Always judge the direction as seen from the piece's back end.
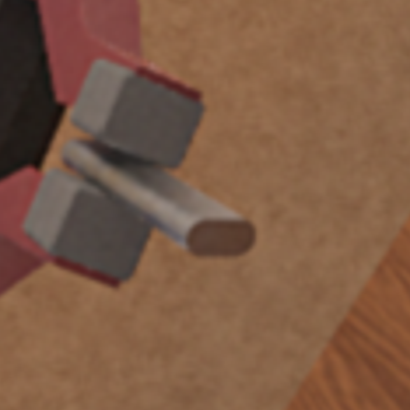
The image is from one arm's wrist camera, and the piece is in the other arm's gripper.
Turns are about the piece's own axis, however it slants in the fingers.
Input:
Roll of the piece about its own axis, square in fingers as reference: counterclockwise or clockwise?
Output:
Clockwise
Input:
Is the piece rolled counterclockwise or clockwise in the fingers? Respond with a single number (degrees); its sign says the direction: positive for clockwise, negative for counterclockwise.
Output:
+21
